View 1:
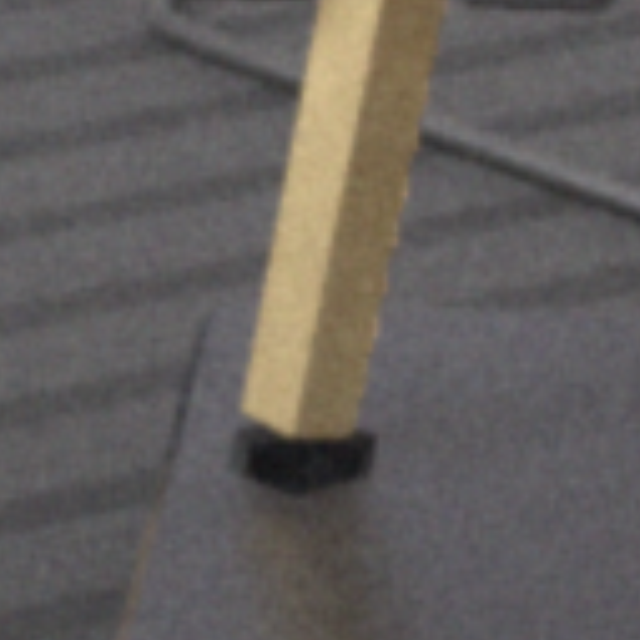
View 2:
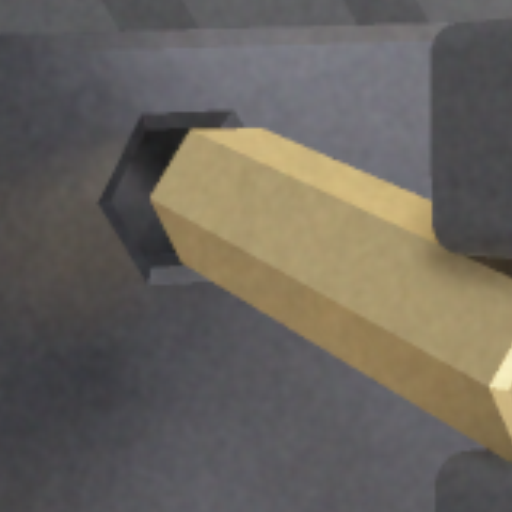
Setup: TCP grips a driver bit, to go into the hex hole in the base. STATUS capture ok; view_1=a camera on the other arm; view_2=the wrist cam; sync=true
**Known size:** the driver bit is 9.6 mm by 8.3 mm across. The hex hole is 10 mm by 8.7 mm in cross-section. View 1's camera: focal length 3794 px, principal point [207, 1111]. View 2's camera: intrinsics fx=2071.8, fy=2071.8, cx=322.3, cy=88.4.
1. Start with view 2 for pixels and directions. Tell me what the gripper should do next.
Tilt the driver bit's tail end 10.1 degrees toward the top of the picture and 5.1 degrees toward the viewer, pivoting on its leading end. Shift the driver bit 1 mm toward the viewer. Then push it straight in.
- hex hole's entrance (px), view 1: [302, 453]
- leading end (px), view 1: [299, 414]
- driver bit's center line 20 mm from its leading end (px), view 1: [351, 162]
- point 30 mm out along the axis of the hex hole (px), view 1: [299, 72]
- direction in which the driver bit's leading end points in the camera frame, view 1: [-0.17, 0.78, 0.60]
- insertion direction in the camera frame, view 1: [0.02, 0.77, 0.64]
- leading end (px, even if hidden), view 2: [218, 193]
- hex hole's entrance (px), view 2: [191, 197]
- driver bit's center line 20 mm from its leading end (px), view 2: [373, 273]
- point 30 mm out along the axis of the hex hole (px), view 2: [399, 216]
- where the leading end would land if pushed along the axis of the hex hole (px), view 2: [202, 192]
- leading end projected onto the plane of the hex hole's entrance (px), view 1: [299, 448]

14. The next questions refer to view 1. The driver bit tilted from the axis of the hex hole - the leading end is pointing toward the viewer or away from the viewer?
toward

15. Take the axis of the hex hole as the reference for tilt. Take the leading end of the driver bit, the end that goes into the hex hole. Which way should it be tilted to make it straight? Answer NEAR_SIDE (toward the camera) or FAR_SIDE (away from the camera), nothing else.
FAR_SIDE
